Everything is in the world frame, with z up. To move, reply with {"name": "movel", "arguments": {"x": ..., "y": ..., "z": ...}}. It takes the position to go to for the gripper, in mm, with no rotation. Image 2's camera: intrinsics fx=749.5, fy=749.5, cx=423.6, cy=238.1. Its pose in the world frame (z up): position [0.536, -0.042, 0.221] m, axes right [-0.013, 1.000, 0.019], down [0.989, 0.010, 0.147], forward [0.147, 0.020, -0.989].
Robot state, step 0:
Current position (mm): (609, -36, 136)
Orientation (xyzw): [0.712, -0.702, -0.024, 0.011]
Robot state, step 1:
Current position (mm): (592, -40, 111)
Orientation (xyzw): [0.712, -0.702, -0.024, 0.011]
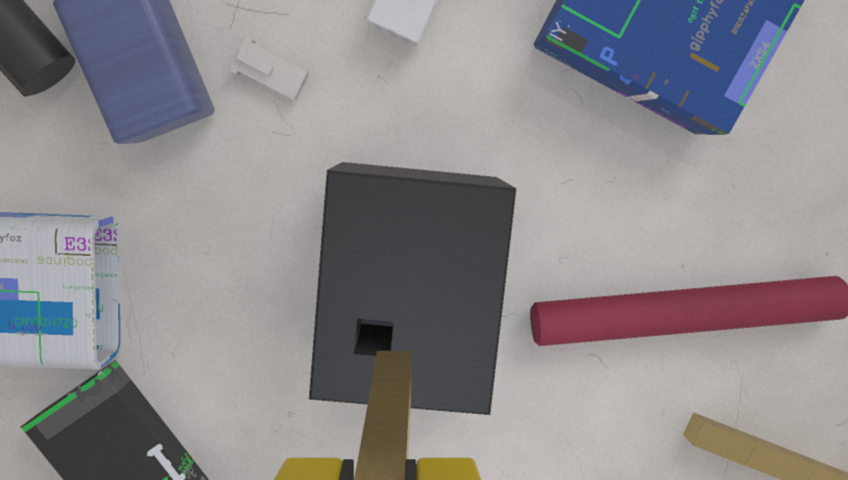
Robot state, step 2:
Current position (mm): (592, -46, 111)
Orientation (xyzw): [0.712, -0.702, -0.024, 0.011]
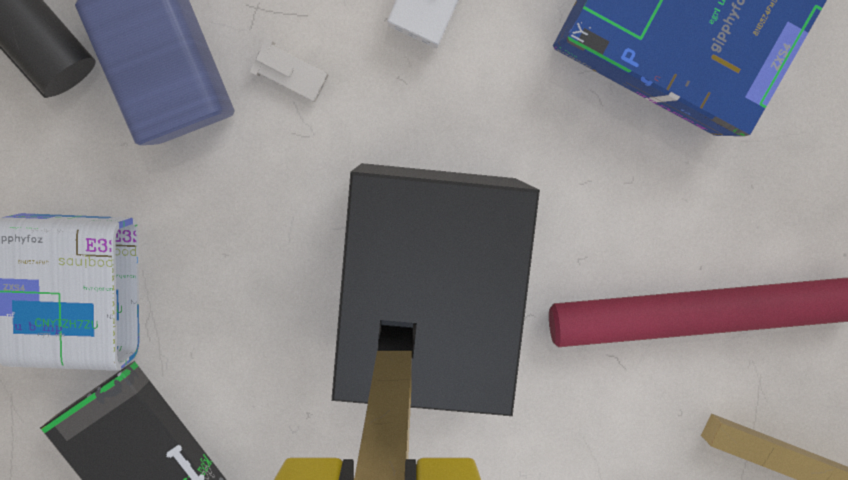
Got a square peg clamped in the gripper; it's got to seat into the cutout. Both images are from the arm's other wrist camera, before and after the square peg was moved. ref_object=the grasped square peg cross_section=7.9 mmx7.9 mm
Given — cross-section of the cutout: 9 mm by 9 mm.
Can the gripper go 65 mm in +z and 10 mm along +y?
{"name": "movel", "arguments": {"x": 592, "y": -36, "z": 176}}
